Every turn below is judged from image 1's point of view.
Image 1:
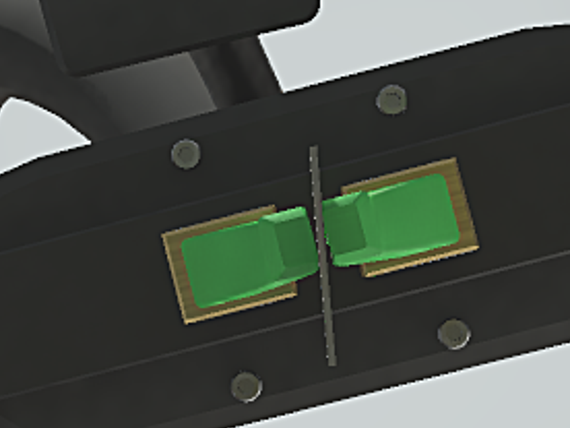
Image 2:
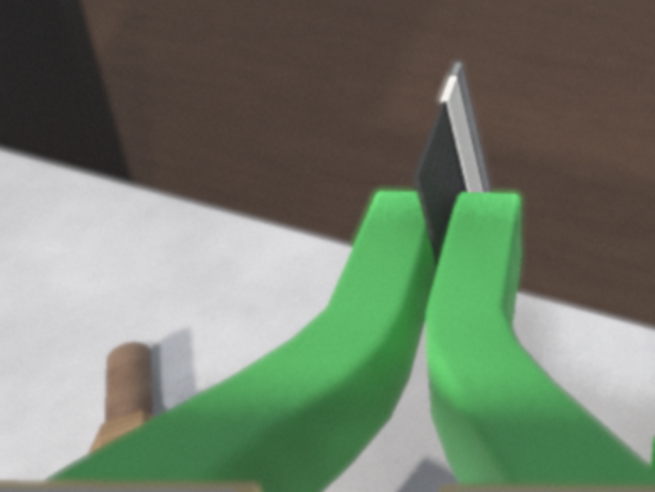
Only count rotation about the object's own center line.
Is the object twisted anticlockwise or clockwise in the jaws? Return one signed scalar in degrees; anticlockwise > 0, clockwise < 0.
-10
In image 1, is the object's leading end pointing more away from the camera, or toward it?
Toward
